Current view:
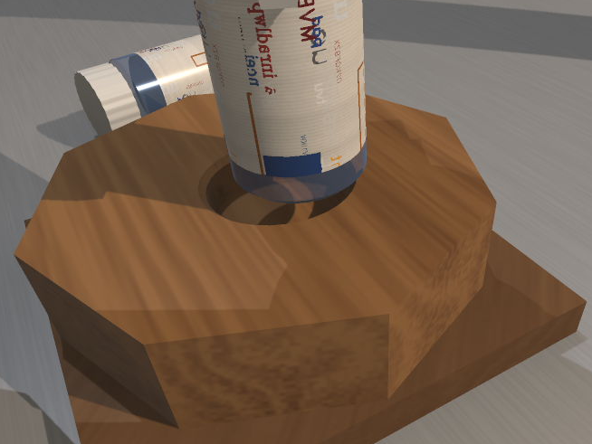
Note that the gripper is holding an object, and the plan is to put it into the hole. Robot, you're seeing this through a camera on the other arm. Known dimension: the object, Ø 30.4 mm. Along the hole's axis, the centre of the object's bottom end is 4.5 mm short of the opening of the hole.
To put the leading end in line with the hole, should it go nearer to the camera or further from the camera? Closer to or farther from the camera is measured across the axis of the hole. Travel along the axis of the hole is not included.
further
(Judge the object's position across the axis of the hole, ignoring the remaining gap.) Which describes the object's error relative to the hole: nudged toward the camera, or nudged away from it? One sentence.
It's nudged toward the camera.
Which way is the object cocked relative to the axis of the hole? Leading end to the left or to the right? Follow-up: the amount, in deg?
right, 1°
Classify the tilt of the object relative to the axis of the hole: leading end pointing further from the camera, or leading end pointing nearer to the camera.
further
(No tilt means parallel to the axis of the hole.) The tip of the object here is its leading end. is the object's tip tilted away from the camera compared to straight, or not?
yes
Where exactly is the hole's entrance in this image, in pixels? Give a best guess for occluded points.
(278, 178)
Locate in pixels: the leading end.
(300, 169)
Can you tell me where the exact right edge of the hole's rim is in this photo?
(349, 171)
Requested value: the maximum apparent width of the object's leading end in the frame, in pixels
115 px
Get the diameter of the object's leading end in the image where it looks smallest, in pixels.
63 px
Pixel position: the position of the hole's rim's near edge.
(282, 220)
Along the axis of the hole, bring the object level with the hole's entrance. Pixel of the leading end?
(302, 185)
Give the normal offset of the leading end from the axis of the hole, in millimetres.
7.0 mm
